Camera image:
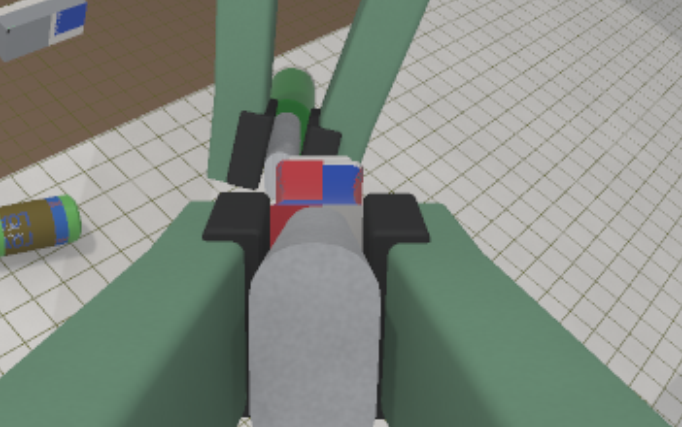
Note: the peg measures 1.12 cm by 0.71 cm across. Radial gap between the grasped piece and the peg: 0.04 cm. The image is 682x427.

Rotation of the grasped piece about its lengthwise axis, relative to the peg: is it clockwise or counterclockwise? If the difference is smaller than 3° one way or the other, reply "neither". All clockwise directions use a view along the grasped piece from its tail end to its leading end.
neither
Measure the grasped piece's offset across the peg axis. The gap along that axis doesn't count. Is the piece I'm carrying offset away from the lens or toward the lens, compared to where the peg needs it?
It's offset toward the lens.
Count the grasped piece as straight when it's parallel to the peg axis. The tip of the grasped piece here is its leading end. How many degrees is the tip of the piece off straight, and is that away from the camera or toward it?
5°, away from the camera
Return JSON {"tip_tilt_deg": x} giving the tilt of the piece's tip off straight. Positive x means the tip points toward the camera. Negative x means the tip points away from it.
{"tip_tilt_deg": -5}
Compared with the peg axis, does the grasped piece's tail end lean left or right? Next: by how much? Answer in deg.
1° left
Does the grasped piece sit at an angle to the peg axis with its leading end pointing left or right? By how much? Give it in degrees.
1° right
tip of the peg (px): x=280, y=177
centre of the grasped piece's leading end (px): x=319, y=197
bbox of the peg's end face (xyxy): [263, 152, 296, 201]
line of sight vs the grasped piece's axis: 14°
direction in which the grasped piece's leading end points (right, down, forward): [0.06, -0.16, 0.99]
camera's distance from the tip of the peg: 19.1 cm
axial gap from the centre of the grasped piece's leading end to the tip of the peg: 23 mm
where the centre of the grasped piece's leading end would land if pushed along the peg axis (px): x=319, y=161
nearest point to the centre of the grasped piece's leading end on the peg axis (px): x=274, y=214
